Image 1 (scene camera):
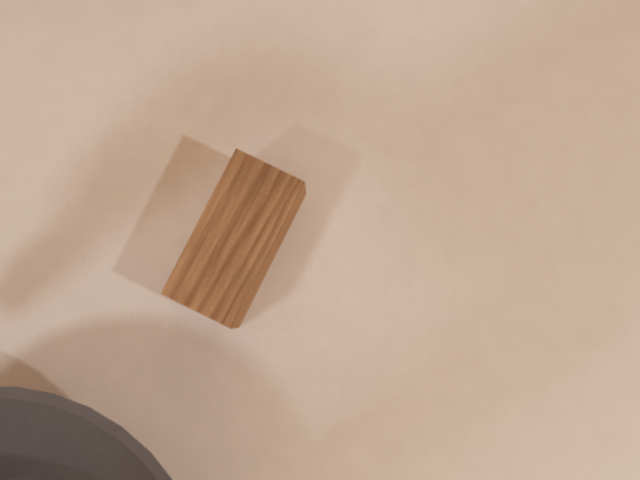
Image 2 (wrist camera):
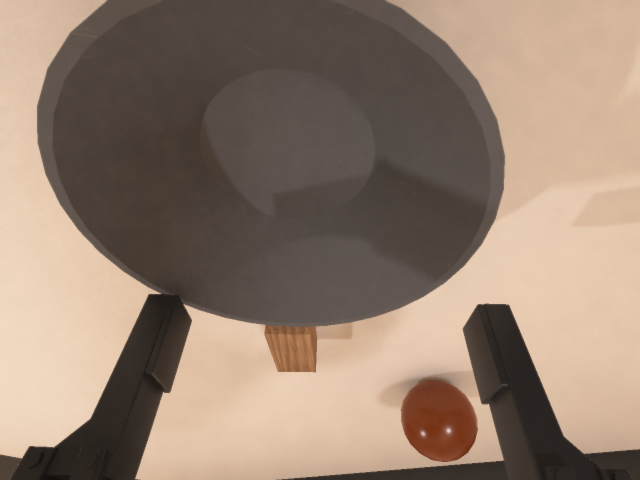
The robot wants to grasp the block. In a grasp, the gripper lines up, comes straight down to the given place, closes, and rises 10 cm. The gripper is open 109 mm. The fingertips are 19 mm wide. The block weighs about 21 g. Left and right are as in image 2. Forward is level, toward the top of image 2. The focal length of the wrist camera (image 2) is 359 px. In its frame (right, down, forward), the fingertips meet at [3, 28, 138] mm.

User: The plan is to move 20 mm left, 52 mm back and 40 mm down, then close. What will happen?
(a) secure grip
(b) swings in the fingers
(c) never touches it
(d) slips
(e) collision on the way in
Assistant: c
